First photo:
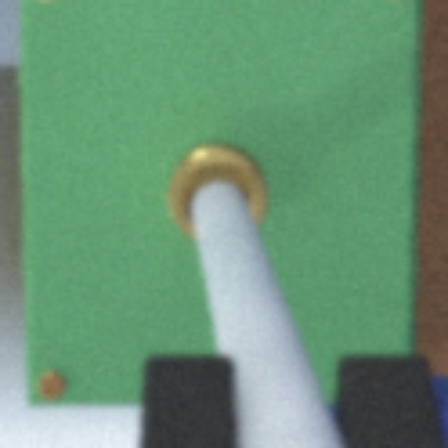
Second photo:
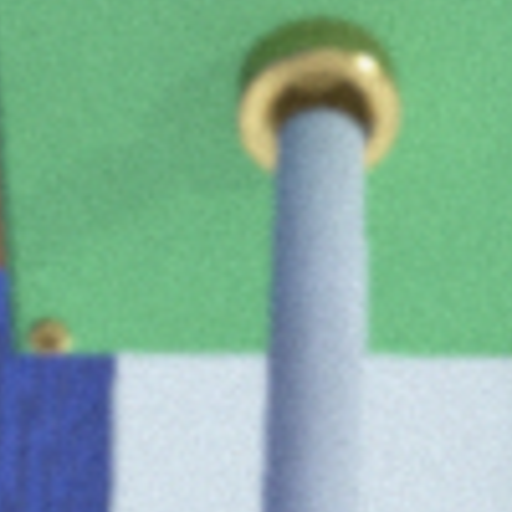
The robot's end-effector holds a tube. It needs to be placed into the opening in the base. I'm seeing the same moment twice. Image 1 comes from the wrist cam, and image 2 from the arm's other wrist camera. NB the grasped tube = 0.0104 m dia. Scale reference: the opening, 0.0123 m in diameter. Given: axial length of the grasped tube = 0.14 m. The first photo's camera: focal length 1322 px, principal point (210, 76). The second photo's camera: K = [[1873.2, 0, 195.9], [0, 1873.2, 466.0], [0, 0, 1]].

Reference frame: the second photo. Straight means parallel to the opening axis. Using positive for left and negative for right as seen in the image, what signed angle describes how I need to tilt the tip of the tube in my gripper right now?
2°
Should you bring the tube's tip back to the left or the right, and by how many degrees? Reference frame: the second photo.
The left, 2°
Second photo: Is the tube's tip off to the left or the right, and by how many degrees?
The right, 2°
